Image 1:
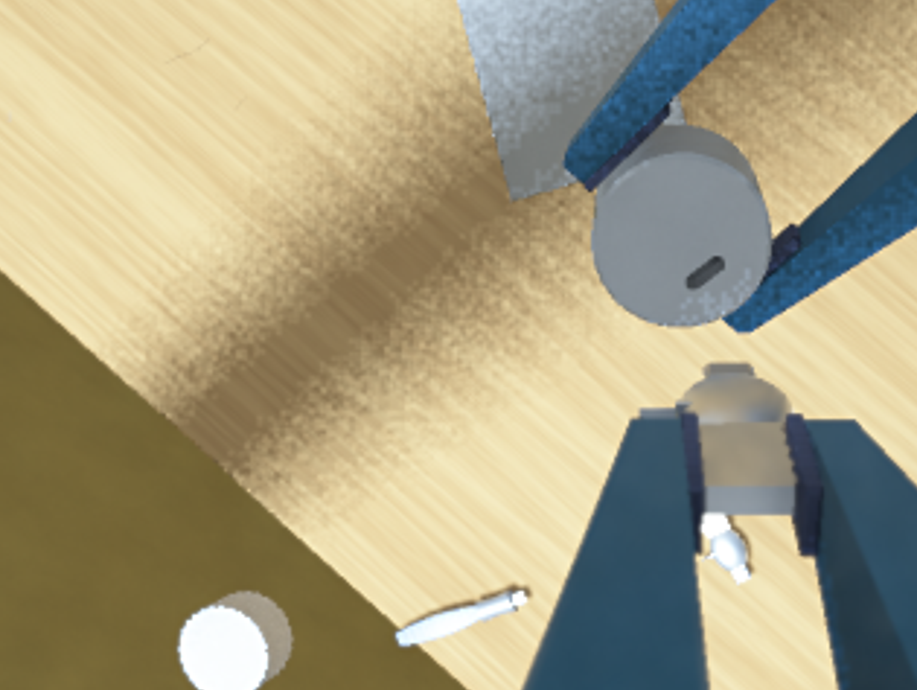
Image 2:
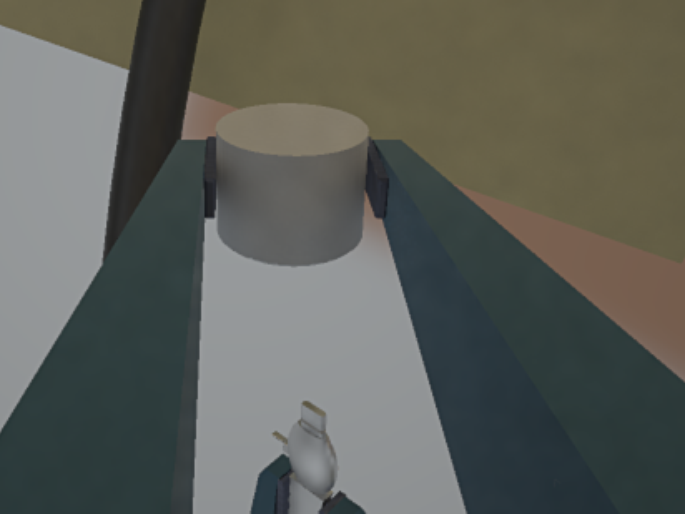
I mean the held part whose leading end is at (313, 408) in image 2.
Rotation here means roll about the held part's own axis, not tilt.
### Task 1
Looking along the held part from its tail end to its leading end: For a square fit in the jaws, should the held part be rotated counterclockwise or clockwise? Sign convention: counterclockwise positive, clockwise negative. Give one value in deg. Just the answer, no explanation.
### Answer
-1
